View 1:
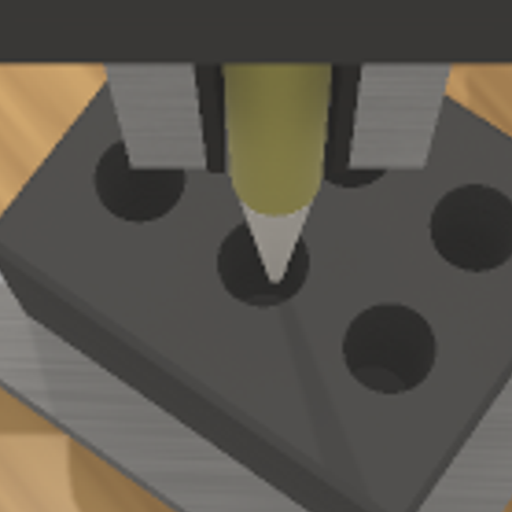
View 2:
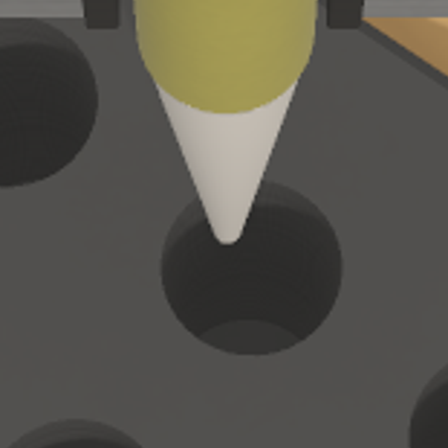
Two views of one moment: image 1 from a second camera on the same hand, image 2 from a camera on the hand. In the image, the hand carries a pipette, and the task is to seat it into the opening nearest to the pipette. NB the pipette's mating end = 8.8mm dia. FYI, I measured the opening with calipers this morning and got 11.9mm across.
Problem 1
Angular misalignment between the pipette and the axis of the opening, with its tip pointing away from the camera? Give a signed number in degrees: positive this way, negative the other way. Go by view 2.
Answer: 0
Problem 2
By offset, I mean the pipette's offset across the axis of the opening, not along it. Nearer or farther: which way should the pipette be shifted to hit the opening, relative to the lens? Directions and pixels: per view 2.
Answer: Nearer
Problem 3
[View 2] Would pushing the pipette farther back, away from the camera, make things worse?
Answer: Yes
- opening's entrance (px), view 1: (263, 262)
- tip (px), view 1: (275, 275)
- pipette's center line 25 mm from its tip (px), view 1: (276, 203)
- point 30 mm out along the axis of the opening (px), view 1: (260, 171)
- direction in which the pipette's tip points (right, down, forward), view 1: [0.00, 0.18, 0.98]
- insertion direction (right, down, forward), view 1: [0.00, 0.18, 0.98]
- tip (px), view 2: (227, 230)
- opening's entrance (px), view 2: (251, 267)
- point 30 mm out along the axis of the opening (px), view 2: (256, 100)
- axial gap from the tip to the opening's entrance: 1 mm
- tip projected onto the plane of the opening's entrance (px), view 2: (227, 235)
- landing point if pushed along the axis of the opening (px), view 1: (275, 278)
